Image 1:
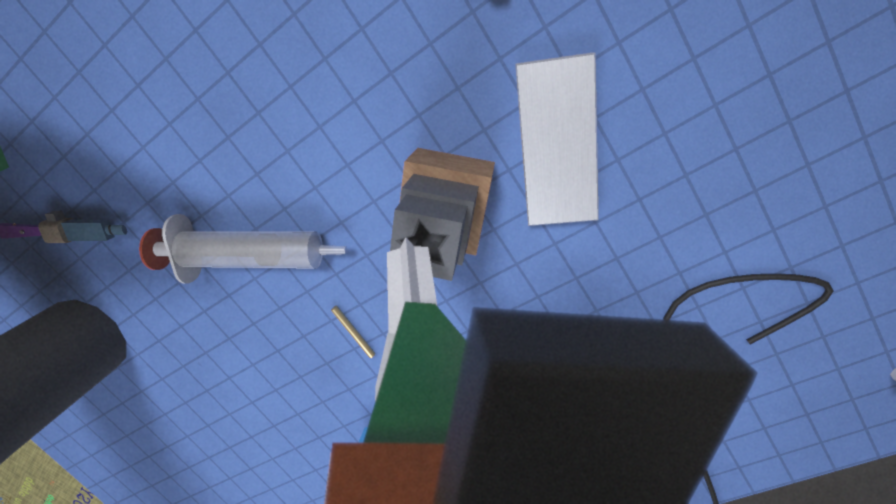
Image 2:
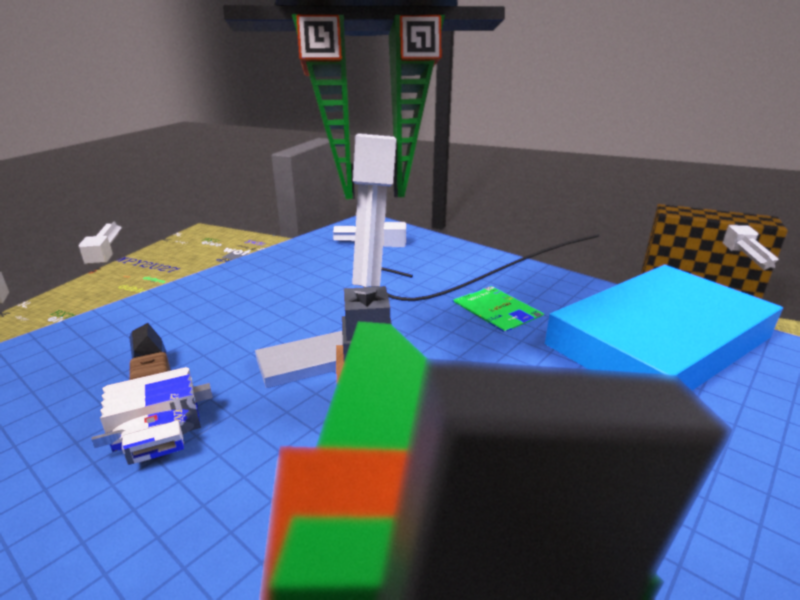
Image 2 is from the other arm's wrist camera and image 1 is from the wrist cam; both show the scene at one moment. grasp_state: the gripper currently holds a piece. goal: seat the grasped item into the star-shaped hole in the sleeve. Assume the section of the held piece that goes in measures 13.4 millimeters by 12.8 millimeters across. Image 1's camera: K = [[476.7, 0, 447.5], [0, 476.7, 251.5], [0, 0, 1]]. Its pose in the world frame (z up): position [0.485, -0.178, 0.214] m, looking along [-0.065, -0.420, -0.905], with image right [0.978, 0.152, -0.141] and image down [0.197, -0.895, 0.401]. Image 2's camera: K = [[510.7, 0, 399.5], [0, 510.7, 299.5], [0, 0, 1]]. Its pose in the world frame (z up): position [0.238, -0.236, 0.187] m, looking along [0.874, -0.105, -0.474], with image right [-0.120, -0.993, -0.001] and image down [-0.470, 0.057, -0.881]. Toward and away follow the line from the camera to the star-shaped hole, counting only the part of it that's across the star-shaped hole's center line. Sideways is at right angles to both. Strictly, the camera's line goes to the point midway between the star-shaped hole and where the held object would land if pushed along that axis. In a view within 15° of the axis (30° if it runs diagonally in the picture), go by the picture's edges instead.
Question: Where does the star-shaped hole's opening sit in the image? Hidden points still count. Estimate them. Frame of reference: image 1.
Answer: (423, 246)
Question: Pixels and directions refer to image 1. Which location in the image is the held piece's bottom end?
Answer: (408, 254)
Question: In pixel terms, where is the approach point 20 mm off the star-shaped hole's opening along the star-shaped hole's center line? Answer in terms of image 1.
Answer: (411, 271)
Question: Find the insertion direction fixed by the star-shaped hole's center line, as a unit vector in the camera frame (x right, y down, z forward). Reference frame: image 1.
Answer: [0.14, -0.40, 0.91]
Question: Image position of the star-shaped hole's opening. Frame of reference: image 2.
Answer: (366, 297)
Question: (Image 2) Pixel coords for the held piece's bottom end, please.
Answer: (366, 285)
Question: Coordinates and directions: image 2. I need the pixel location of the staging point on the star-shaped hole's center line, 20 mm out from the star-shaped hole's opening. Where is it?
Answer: (364, 261)
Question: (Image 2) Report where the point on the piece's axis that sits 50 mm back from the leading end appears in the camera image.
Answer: (373, 181)
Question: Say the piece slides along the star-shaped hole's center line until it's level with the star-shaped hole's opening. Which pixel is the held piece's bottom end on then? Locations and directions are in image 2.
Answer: (366, 300)
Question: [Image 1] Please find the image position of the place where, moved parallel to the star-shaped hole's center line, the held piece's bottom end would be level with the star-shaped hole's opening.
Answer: (413, 244)
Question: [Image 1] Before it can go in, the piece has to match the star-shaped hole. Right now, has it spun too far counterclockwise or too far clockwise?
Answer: clockwise
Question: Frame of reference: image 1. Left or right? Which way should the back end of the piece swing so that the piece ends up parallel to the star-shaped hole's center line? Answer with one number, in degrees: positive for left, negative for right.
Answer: +17
